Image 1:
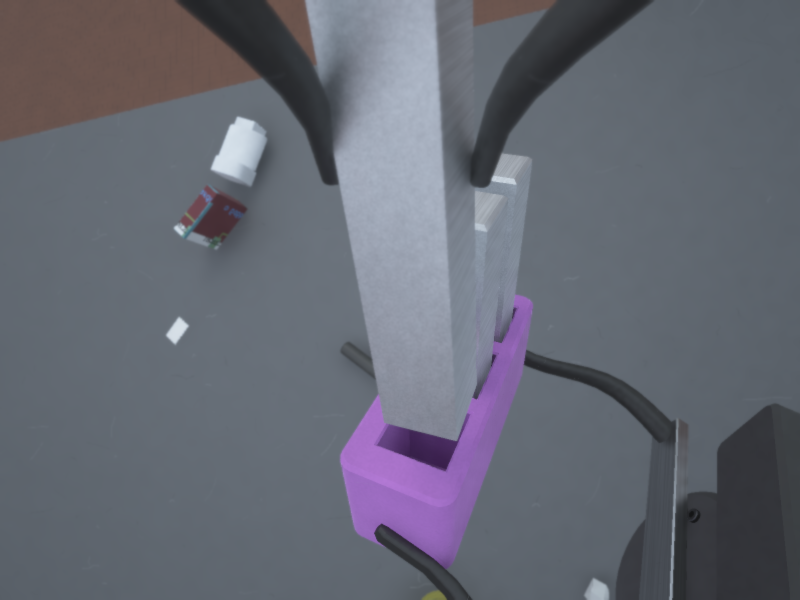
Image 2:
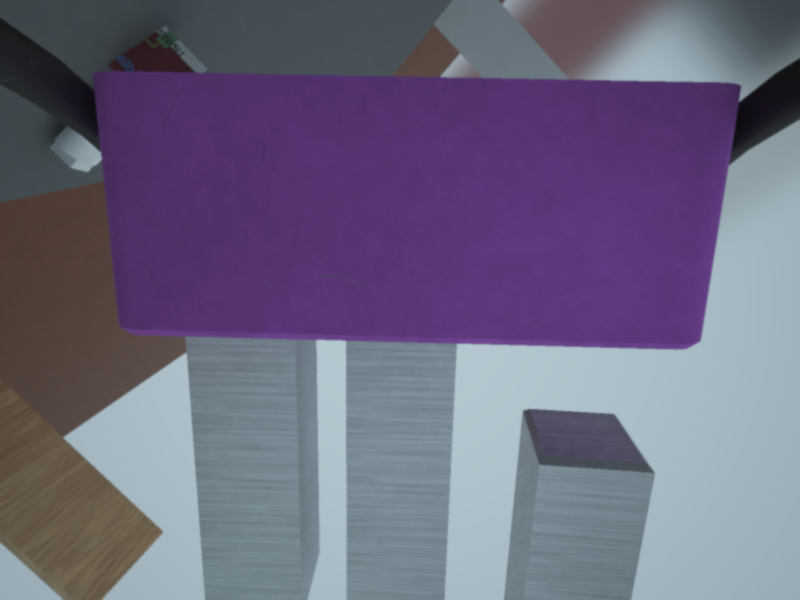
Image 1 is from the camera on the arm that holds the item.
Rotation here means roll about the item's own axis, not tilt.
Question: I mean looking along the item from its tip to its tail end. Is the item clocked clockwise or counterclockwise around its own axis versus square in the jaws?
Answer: Counterclockwise
